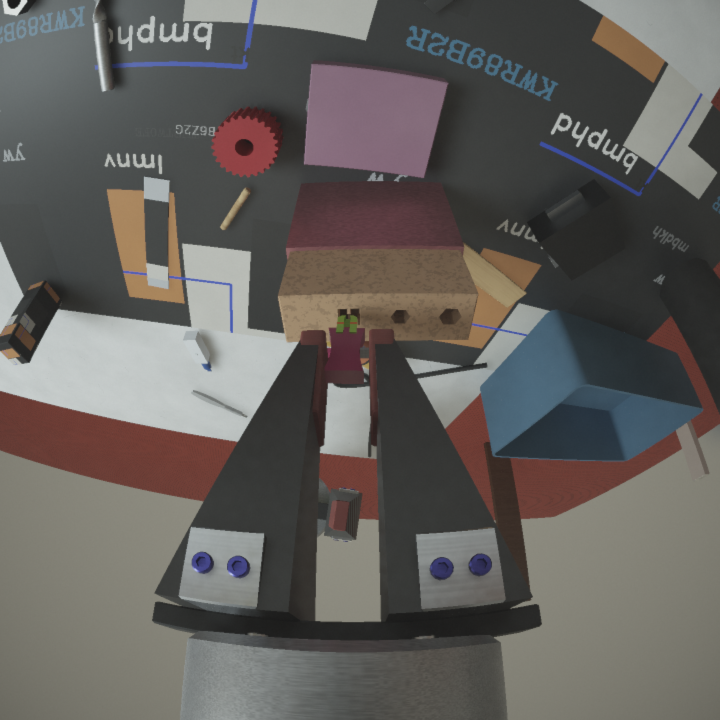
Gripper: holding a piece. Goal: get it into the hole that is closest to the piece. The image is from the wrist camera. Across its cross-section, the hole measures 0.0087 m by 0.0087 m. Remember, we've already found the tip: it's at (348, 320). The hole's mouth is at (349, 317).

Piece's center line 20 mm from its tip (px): (345, 355)
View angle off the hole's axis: 39°
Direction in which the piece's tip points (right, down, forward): [0.03, -0.71, 0.70]
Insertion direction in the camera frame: [-0.01, -0.71, 0.70]
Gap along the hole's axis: 4.5 mm
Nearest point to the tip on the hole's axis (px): (349, 324)
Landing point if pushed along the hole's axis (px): (348, 313)
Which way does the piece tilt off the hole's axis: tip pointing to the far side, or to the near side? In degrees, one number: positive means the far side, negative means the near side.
0
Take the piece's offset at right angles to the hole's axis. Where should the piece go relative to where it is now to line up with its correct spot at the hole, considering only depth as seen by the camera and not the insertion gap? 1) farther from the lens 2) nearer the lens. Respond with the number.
1
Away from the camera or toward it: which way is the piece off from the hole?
toward
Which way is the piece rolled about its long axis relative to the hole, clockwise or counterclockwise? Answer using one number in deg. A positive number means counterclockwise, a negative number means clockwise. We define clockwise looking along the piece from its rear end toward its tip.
0
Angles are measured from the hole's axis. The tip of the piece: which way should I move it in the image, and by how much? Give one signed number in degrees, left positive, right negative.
2°
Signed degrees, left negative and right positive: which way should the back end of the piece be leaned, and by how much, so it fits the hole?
+2°
